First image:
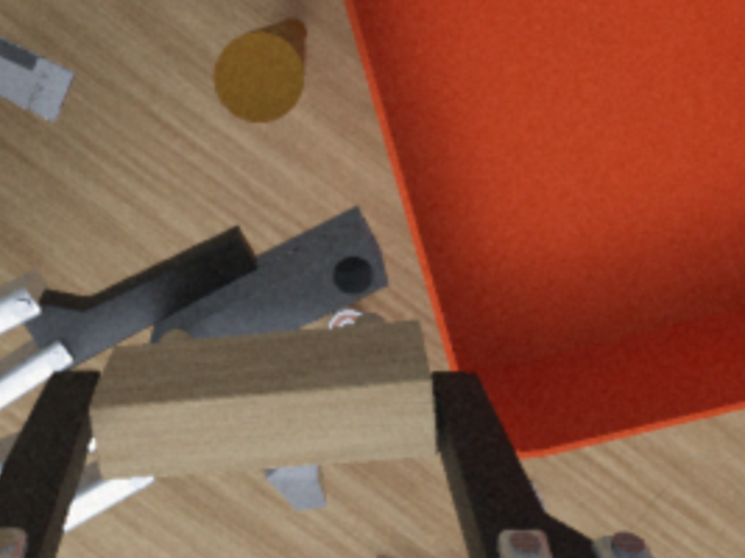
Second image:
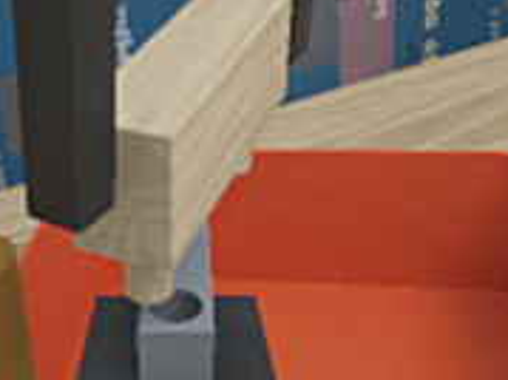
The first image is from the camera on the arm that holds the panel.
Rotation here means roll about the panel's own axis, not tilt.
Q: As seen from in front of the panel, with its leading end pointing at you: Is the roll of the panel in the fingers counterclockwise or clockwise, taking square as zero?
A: Clockwise
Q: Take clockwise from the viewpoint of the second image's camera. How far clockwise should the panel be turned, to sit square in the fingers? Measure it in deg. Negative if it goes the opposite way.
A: 8
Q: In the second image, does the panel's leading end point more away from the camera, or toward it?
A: Away
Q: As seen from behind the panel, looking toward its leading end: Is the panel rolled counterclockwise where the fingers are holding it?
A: Yes
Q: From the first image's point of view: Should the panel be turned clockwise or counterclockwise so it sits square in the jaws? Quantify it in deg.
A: Clockwise, 8°
